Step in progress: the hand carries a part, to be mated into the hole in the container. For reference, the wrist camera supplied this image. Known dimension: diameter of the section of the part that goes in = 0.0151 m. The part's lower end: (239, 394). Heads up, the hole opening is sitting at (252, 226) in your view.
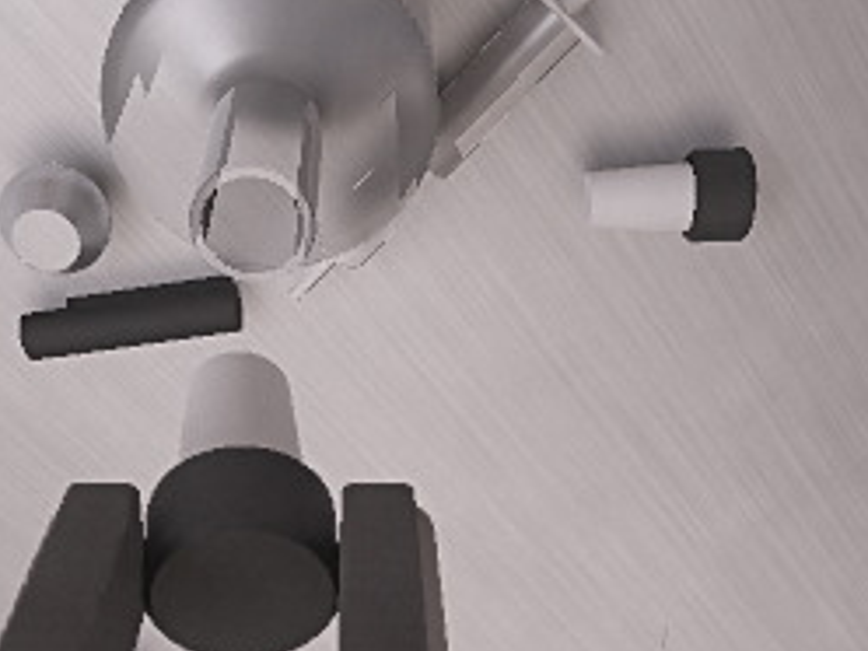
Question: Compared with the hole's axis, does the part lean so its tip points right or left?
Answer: Left

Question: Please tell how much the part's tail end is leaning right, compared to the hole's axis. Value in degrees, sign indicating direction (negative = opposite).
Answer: 5.3

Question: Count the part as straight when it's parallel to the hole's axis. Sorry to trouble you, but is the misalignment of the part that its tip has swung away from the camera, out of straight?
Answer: No

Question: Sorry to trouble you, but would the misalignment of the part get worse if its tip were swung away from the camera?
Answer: No

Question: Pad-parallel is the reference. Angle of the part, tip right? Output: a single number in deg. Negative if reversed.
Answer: -4.5
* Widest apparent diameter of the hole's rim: 105 px
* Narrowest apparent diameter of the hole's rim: 95 px
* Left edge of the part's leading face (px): (187, 389)
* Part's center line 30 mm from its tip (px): (242, 555)
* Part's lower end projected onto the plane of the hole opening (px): (262, 227)
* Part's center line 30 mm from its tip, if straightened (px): (217, 546)
